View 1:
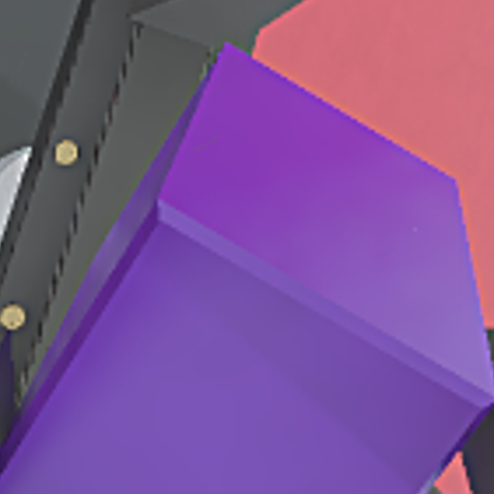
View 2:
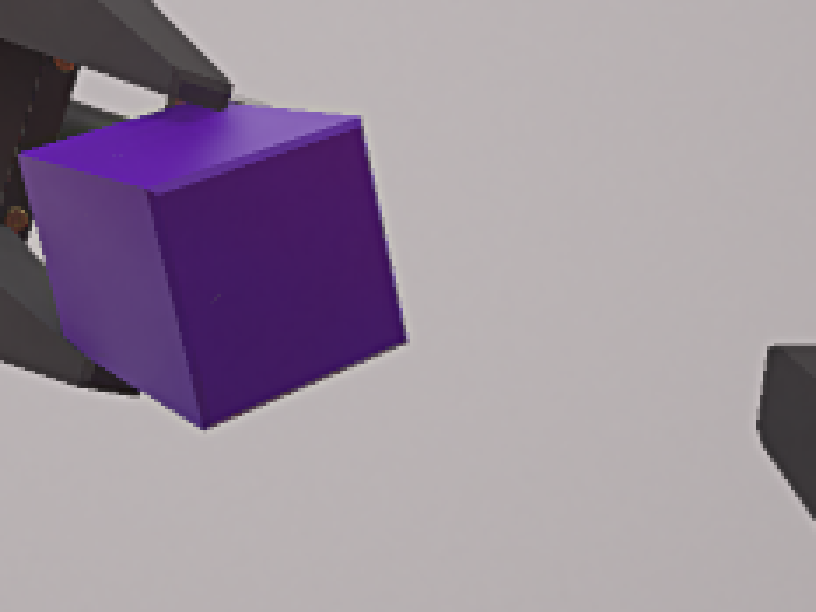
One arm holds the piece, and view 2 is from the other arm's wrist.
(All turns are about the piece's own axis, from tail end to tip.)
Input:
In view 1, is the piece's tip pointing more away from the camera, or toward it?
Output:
Away

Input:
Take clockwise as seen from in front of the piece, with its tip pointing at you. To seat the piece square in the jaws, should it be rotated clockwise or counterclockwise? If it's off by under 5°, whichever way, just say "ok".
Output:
Clockwise

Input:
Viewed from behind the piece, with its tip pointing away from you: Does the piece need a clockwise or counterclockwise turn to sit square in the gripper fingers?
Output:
Counterclockwise

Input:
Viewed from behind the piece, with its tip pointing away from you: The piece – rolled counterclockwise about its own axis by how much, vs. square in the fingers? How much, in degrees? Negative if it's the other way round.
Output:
-30
